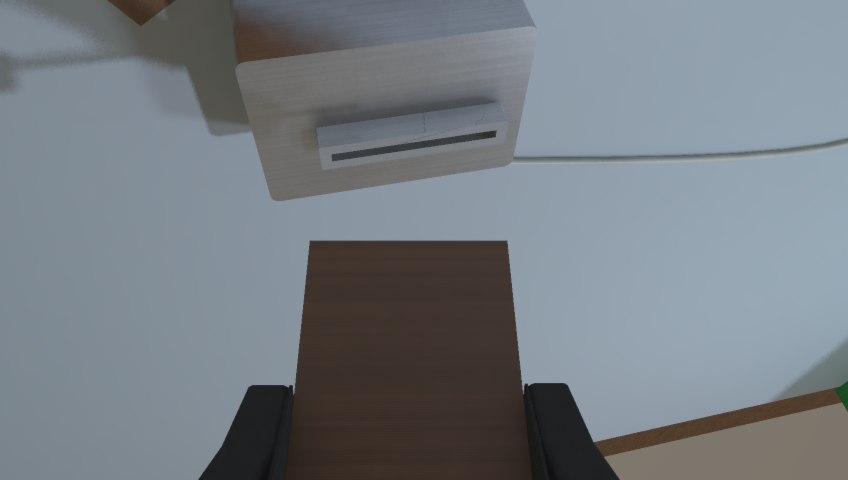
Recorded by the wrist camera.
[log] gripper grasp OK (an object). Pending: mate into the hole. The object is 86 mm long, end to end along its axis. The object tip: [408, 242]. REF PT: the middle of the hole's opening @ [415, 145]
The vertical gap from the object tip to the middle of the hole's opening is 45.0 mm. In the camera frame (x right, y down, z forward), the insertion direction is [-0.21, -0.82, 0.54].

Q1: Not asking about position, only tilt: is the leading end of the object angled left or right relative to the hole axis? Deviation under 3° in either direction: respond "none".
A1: Right
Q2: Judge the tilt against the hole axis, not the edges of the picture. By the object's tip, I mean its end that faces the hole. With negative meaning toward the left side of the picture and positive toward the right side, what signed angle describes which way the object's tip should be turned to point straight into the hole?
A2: -11°
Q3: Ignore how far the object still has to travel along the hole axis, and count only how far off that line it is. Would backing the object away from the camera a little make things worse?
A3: No
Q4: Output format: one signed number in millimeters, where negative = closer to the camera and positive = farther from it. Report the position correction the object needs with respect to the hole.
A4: 13.4
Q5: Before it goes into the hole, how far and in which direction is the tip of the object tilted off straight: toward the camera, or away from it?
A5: 2° away from the camera
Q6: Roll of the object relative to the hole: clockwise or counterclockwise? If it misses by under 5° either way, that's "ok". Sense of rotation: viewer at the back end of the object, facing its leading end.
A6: ok
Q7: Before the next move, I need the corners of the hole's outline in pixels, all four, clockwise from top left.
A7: [331, 154], [496, 130], [495, 137], [332, 161]
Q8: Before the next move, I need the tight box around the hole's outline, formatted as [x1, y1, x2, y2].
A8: [331, 130, 496, 161]
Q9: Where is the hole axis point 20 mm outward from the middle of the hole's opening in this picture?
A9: [428, 192]
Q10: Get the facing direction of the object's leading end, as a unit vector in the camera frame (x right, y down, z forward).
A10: [-0.02, -0.83, 0.56]
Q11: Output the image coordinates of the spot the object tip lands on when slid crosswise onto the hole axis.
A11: [446, 258]
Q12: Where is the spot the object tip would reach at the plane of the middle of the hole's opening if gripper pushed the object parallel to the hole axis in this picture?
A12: [380, 125]
